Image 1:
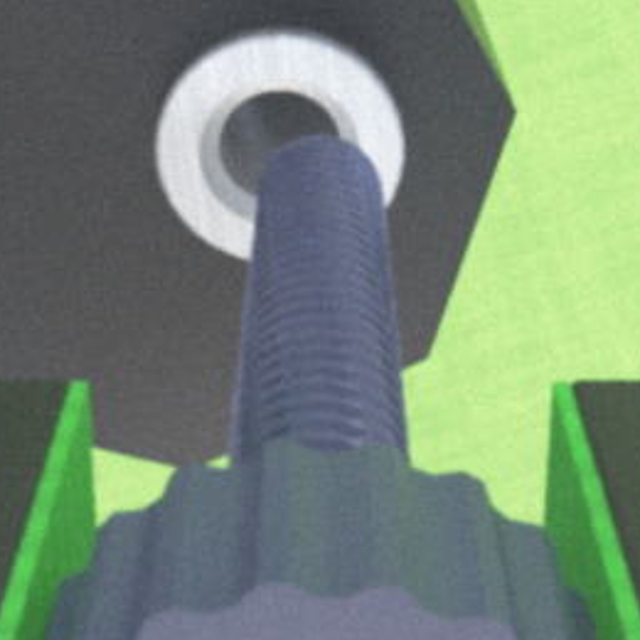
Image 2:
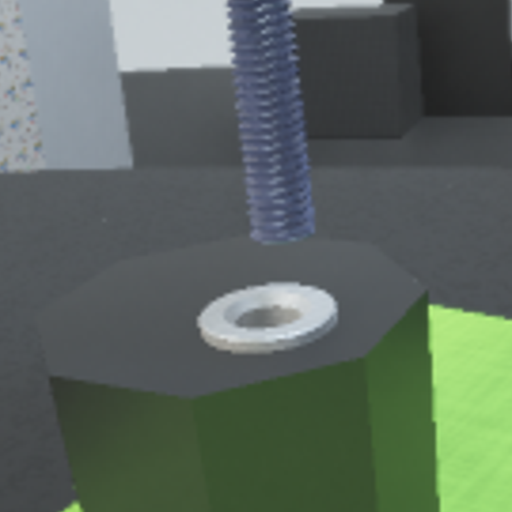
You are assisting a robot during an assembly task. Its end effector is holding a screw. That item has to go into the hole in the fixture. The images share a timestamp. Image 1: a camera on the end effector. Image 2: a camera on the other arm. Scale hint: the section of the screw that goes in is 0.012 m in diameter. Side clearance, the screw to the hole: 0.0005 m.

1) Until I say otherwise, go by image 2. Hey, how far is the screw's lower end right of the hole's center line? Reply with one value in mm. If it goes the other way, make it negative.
4.7
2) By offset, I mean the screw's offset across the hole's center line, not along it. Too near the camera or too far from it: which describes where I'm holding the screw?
Too near the camera.
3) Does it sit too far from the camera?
No.
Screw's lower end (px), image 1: (319, 190)
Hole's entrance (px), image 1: (279, 154)
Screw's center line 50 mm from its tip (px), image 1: (319, 543)
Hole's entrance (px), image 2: (267, 309)
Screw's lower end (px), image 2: (283, 234)
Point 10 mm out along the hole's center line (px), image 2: (261, 261)
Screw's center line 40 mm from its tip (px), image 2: (260, 17)
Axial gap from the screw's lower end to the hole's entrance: 15.5 mm
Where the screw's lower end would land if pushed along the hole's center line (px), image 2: (292, 311)
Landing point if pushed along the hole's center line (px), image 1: (319, 127)
